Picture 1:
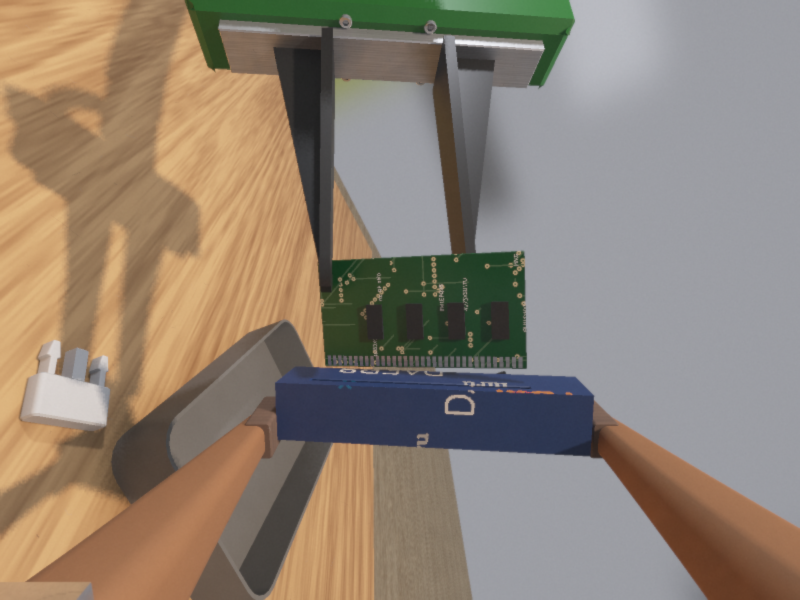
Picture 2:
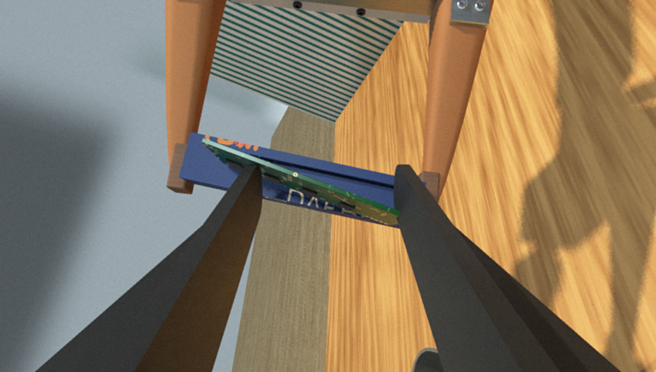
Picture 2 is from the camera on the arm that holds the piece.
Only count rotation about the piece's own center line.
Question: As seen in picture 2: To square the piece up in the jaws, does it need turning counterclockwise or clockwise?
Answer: counterclockwise

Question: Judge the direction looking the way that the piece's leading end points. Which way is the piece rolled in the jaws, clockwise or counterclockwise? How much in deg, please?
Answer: clockwise, 20.2°
